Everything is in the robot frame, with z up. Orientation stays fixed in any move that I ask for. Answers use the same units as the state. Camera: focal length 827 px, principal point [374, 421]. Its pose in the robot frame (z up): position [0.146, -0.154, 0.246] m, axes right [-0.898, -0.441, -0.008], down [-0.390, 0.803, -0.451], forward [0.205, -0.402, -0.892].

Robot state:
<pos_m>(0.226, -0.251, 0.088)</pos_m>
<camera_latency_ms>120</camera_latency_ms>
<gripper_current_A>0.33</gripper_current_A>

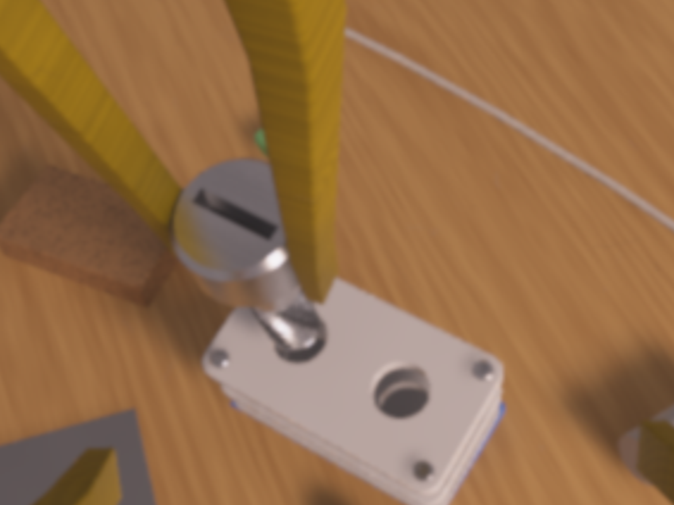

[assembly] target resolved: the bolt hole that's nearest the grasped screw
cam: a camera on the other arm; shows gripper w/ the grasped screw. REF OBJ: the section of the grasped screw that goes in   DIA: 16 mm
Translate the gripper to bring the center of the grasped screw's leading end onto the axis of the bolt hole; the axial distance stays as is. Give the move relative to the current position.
(0.000, 0.000, 0.000)
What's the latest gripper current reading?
0.33 A
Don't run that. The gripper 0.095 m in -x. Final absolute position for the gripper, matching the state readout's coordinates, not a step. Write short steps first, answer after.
Now at (0.226, -0.251, 0.088)
Move by (-0.095, 0.000, 0.000)
x: 0.226 - 0.095 = 0.131
y: -0.251 + 0.000 = -0.251
z: 0.088 + 0.000 = 0.088
=> (0.131, -0.251, 0.088)
